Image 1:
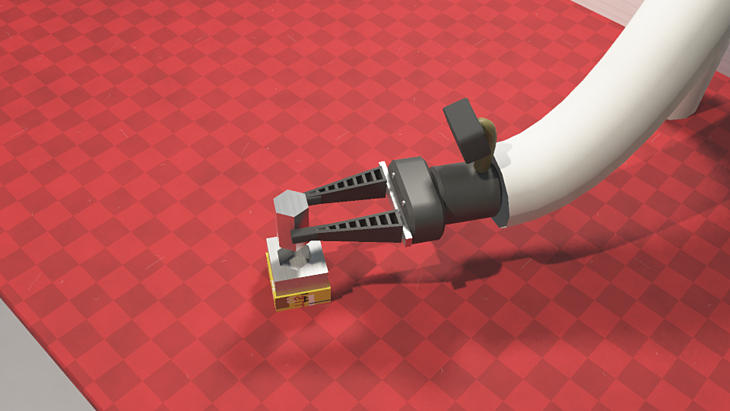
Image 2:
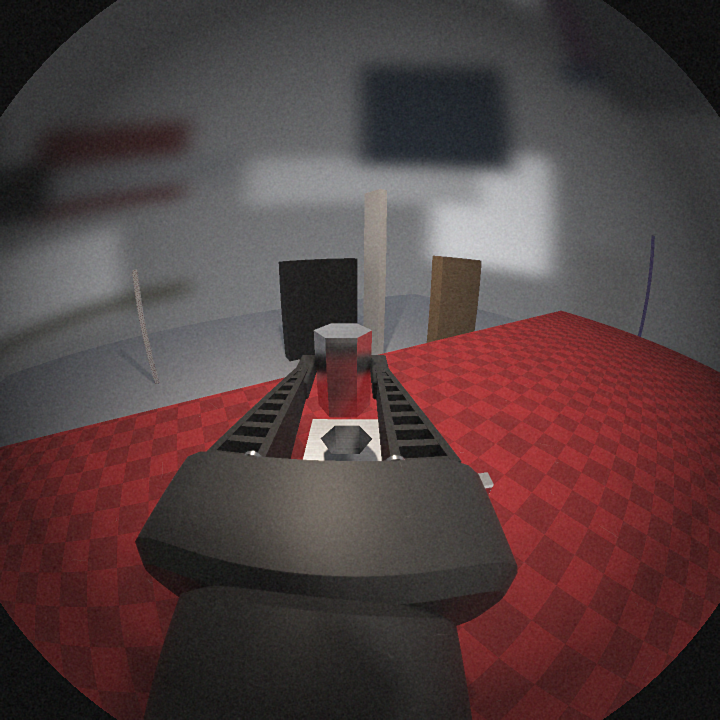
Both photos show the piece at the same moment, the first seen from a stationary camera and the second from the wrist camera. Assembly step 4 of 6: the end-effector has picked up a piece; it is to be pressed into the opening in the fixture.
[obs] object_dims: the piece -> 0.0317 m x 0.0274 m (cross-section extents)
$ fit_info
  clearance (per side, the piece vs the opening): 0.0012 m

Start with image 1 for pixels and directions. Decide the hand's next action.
It's lined up and straight, so slide it straight in.
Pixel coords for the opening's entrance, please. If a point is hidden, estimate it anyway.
[294, 255]
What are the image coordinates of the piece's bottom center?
[293, 237]
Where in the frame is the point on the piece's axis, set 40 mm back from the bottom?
[291, 208]
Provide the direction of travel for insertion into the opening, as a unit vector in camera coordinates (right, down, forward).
[-0.03, 0.66, 0.75]
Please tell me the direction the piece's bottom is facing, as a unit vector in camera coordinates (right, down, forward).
[-0.03, 0.66, 0.75]
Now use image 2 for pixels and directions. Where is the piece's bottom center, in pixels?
[344, 404]
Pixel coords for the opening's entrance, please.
[346, 438]
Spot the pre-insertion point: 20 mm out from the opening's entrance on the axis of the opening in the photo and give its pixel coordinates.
[345, 414]
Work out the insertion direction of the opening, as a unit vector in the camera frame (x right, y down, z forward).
[-0.01, 0.92, 0.39]
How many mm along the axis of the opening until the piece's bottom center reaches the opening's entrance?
27 mm
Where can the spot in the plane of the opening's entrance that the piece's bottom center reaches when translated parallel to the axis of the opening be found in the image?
[345, 438]
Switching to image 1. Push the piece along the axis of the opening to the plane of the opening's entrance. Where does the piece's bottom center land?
[294, 256]
